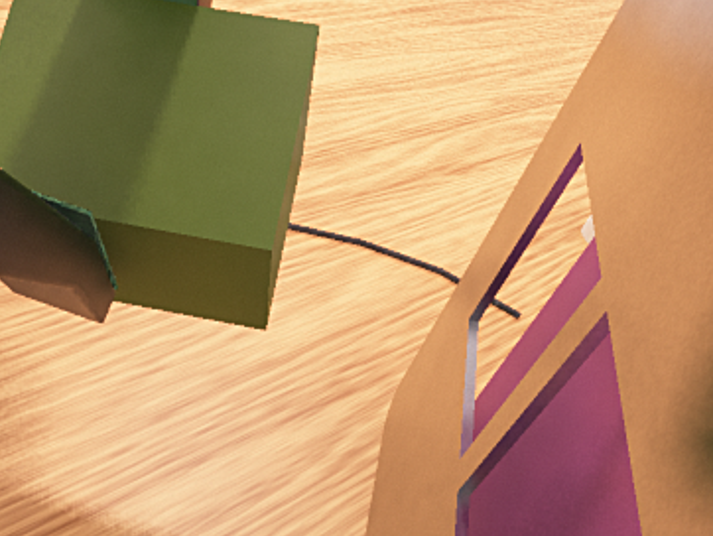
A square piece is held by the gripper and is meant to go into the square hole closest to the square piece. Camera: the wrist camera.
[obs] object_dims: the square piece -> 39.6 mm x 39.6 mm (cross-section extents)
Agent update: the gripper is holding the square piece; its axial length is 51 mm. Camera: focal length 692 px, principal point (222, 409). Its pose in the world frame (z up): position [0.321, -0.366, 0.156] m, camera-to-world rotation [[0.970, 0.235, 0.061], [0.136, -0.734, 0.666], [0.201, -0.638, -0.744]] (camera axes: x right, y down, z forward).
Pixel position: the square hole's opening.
(519, 303)

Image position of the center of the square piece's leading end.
(289, 196)

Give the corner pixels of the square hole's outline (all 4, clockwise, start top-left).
(580, 142), (601, 277), (459, 459), (468, 318)

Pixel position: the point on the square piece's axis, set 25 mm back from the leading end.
(158, 173)

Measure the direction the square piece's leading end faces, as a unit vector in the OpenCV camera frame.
[0.98, 0.20, -0.08]

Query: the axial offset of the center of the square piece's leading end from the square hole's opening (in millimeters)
48

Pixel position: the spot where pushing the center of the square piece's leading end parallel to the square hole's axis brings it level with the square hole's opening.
(537, 283)

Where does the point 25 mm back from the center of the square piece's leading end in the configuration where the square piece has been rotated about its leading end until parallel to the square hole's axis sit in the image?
(162, 152)

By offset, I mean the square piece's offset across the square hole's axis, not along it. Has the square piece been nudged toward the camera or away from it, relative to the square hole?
Toward it

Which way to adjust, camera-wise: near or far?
Far.

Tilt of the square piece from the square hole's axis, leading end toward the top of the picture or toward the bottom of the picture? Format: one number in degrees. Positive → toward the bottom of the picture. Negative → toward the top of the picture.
-9

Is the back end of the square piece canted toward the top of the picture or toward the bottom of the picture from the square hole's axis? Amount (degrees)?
9° down

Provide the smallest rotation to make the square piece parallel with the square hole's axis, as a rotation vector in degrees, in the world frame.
[1, 7, -5]

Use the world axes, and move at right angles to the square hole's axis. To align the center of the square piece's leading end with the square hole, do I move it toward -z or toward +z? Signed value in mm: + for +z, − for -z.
-6

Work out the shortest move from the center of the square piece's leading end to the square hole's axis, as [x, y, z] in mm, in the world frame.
[0.3, 1.9, -6.3]

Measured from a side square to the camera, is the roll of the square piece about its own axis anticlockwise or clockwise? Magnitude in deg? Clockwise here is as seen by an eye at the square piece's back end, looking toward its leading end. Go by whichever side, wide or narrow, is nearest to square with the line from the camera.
28° anticlockwise

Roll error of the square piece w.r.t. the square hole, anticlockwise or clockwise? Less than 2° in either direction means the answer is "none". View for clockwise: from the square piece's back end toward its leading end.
Clockwise

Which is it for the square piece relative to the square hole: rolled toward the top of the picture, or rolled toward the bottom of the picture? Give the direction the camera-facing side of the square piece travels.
Down

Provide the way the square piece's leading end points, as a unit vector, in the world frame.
[0.99, -0.06, 0.13]

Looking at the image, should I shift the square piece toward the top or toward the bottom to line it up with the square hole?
Shift it toward the bottom of the image.

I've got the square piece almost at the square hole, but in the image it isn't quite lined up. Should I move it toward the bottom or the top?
bottom
